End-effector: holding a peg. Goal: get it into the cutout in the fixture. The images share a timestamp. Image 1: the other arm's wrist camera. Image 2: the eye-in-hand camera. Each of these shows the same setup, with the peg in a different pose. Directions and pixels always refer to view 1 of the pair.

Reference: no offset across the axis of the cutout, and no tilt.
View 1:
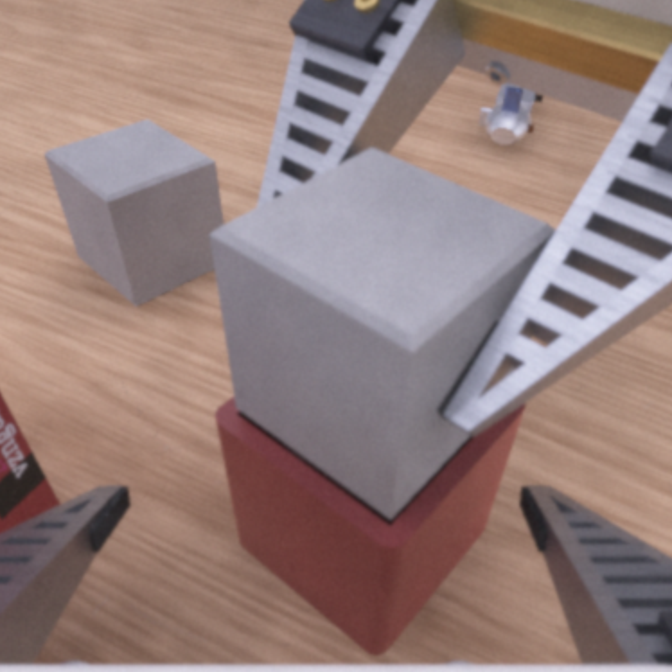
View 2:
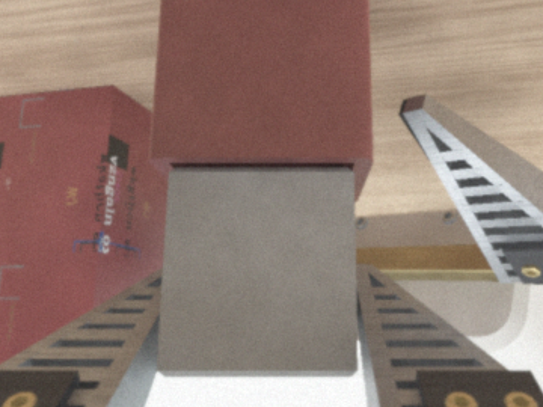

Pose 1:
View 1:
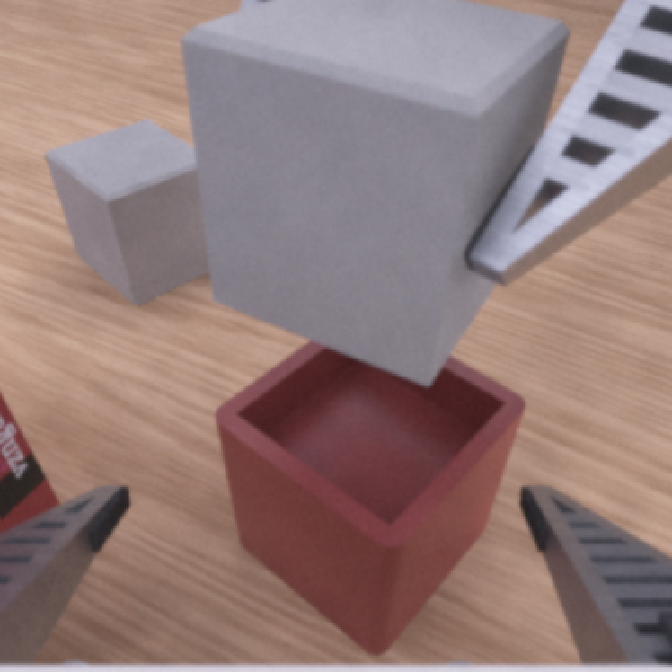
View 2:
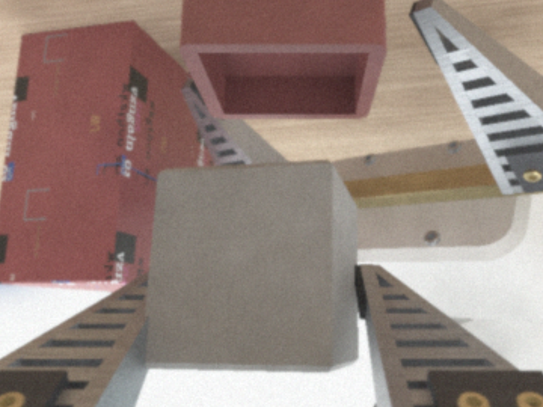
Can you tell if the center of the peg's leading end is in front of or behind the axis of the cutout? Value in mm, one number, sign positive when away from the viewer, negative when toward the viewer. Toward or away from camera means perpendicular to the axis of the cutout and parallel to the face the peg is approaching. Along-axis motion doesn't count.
3.9
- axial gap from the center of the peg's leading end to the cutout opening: 24.9 mm

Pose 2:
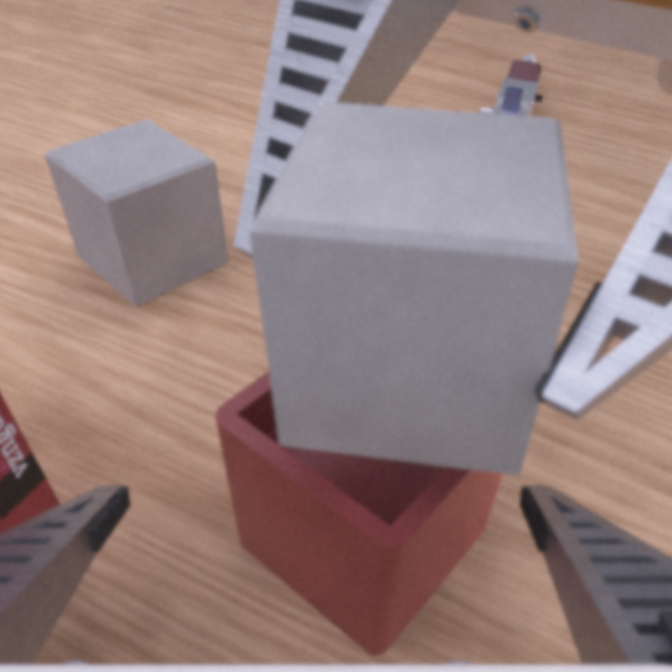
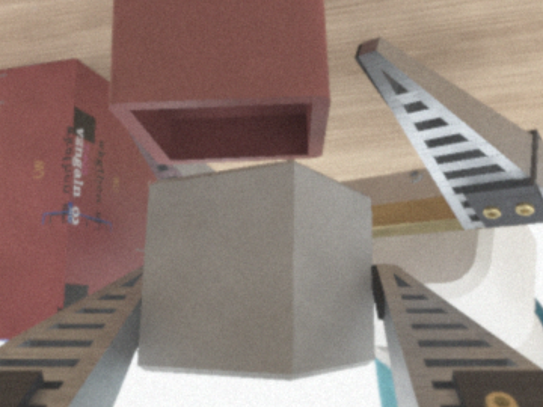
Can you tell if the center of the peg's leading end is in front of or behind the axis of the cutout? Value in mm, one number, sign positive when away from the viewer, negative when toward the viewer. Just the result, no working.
-4.5
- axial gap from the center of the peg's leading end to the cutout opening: 12.3 mm

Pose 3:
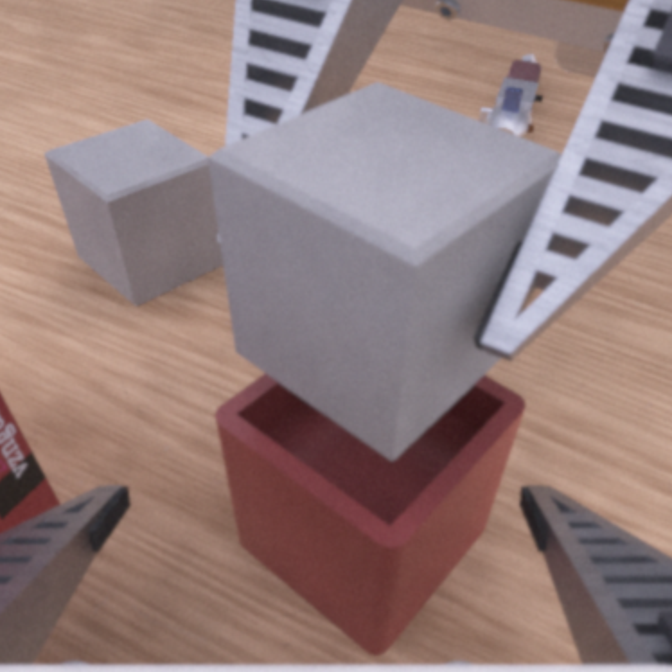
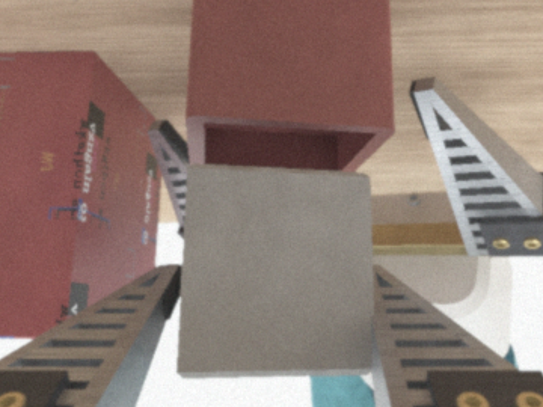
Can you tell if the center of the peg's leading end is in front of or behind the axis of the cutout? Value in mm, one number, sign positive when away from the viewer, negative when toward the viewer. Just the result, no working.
4.8
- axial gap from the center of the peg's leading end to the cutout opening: 9.3 mm

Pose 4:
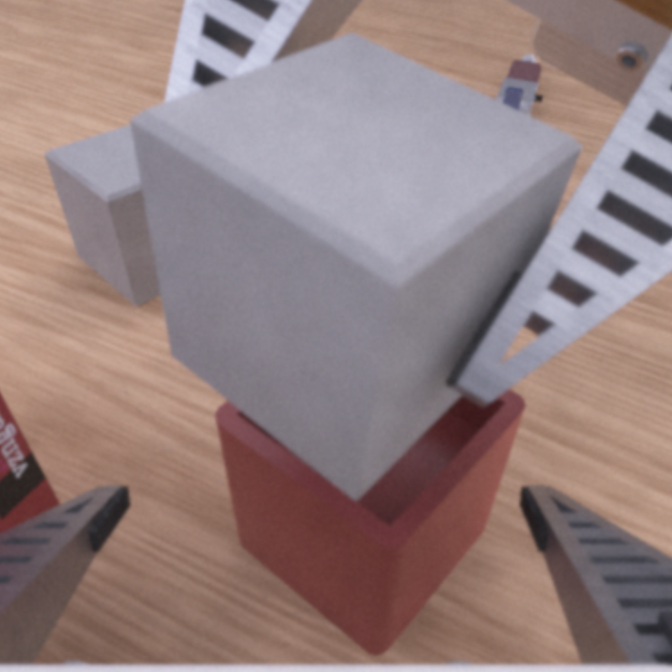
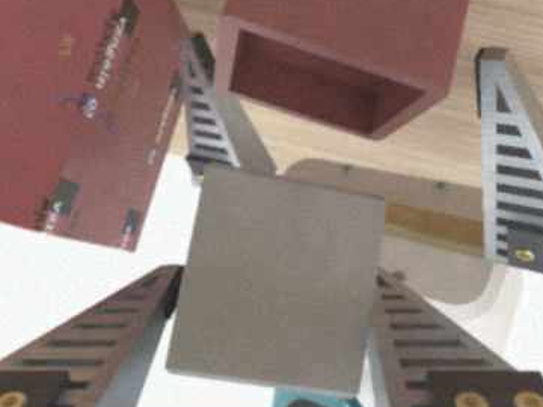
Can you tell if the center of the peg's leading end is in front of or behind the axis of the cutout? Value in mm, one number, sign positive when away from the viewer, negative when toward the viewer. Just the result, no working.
-8.7
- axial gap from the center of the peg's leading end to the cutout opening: 20.0 mm
